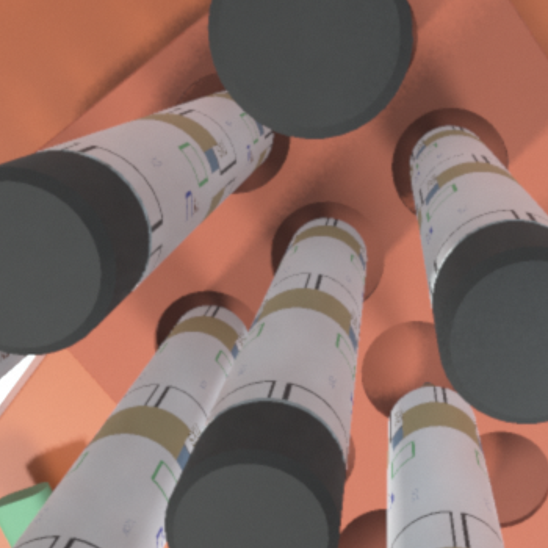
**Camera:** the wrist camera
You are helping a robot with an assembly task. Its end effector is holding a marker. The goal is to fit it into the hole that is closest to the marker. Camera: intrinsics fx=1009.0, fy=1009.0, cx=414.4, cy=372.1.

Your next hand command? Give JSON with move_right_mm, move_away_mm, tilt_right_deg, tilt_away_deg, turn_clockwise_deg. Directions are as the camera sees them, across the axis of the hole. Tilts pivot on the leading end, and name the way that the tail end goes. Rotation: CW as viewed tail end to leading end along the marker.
{"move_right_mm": -2.1, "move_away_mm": 0.2, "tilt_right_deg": 0, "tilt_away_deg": 0, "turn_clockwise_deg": 0}
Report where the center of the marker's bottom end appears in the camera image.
x=427, y=385
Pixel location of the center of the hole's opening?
x=416, y=374
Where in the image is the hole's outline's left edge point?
x=361, y=379
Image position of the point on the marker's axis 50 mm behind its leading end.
x=439, y=490
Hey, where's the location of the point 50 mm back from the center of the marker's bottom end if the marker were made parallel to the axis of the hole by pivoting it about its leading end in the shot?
x=439, y=490
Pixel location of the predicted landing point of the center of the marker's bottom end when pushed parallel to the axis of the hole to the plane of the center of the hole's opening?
x=425, y=372
